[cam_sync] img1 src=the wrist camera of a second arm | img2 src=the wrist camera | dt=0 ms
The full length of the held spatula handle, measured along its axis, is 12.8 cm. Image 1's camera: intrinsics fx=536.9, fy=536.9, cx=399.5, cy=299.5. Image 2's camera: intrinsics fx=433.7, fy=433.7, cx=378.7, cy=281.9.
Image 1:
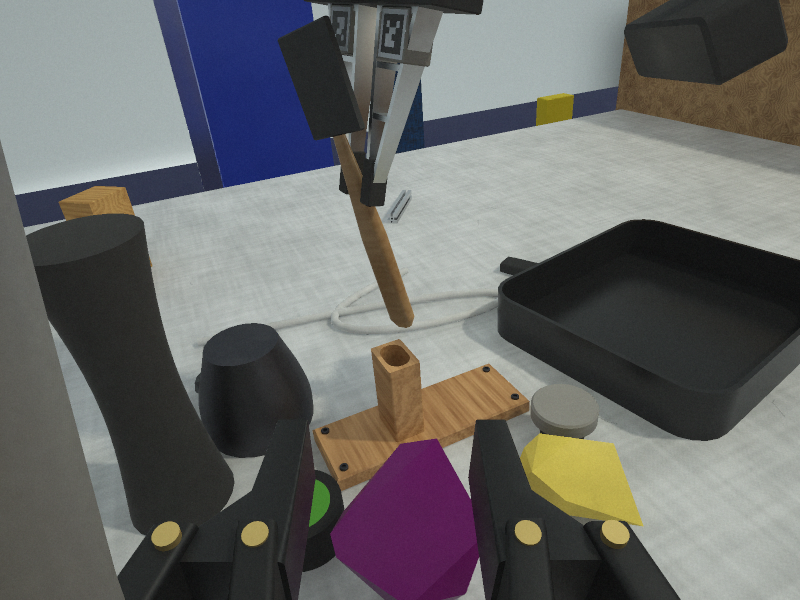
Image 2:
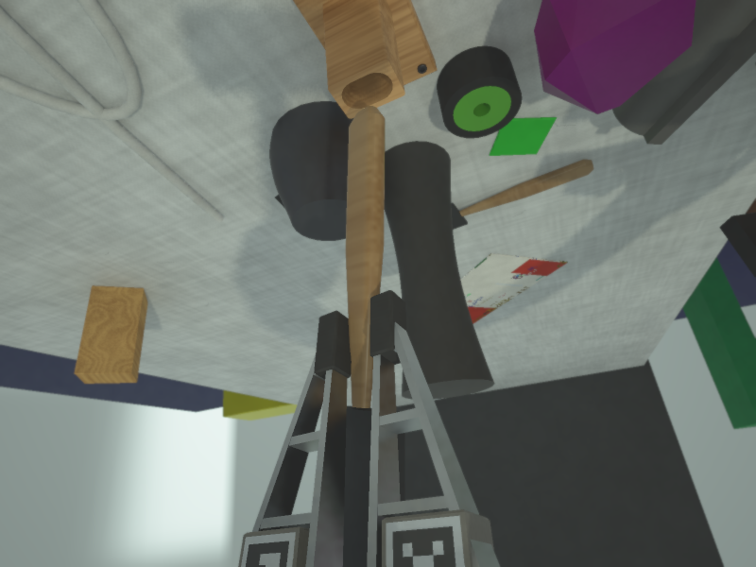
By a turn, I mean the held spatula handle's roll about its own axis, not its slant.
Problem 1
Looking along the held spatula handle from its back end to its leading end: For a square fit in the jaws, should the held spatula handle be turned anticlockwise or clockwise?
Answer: Clockwise
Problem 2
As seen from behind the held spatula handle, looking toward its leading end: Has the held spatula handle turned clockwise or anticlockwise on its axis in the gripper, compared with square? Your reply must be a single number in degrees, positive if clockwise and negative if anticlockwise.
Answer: -16
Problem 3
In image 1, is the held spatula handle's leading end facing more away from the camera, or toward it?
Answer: Away
